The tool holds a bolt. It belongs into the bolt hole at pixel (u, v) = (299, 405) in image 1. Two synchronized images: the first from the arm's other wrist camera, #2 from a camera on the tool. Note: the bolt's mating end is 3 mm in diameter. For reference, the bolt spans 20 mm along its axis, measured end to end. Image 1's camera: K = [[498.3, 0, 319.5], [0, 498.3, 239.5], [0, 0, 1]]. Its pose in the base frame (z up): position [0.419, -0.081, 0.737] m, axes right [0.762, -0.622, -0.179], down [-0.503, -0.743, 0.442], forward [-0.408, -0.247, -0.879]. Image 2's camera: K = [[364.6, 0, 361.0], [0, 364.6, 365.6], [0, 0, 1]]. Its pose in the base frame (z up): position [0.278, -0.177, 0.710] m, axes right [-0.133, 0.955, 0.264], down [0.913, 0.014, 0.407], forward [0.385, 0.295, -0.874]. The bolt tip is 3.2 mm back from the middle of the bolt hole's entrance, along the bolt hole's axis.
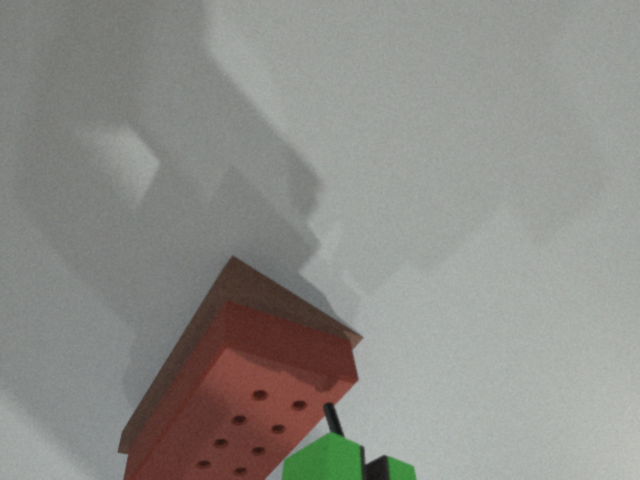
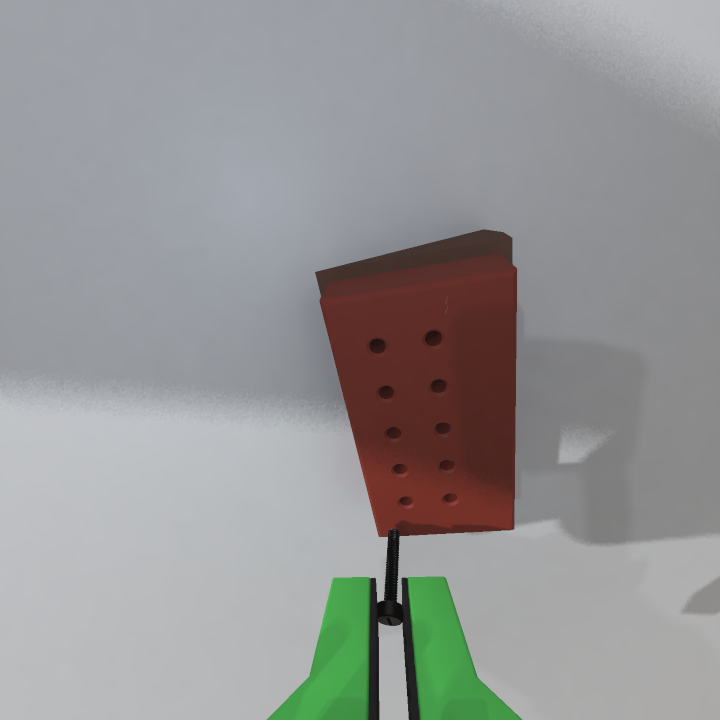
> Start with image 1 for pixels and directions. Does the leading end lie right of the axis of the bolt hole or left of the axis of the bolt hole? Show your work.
Leading end at (328, 405), bolt hole at (299, 405)
Gap along the axis ≈ 3.2 mm
Pushed straight in, it lands at (326, 394)
Its miss has a component of 28.5 px right
Scale that way ≈ 4.04 px/mm
Offset = 28.5 / 4.04 = 7.1 mm
So: right

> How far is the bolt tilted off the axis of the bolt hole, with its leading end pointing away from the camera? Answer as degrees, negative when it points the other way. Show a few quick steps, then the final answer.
If it were straight, the bolt would be seen about 56° from end-on
It's seen about 53° from end-on
Its tail end leans 56 - 53 = 3° towards the camera, so its leading end points away from the camera
So: 3

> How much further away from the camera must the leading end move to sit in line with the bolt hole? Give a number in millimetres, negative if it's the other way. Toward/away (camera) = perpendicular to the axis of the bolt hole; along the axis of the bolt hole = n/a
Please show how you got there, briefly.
Image 1: leading end at (328, 405), bolt hole at (299, 405)
Image 2: leading end at (394, 531), bolt hole at (406, 502)
Let g be the gap along the axis, d the offset away from image 1's camera, and s the offset to the right in image 1
s ≈ 7.1 mm
In image 1 it looks 0.9 mm out along the axis: 0.82 g + 0.57 d - 0.02 s = 0.9
In image 2 it looks 6.9 mm out along the axis: 0.76 g - 0.49 d + 0.43 s = 6.9
Solving: g = 3.2 mm, d = -2.8 mm
So: 2.8

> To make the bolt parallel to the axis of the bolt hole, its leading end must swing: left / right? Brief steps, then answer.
Leading end at (328, 405)
10 mm back along its center line: (339, 441)
If it were straight, that would be at (334, 444)
The difference has a component of 6.0 px right
At about 4.43 px/mm, that's 6.0 / 4.43 = 1.4 mm
Its tail end leans asin(1.4 / 10) = 8° that way, so its leading end points left
So: right
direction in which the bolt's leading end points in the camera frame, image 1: [-0.25, -0.52, 0.82]
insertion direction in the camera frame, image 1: [-0.12, -0.60, 0.79]
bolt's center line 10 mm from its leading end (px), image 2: (391, 573)
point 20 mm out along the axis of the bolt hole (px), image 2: (409, 582)
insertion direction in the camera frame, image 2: [0.08, -0.48, 0.87]
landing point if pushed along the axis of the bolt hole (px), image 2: (394, 521)

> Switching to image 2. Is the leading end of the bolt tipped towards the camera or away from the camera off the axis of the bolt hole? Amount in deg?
8° towards

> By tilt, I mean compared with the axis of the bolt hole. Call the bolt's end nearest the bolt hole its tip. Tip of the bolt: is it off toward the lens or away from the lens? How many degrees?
Toward the lens, 8°
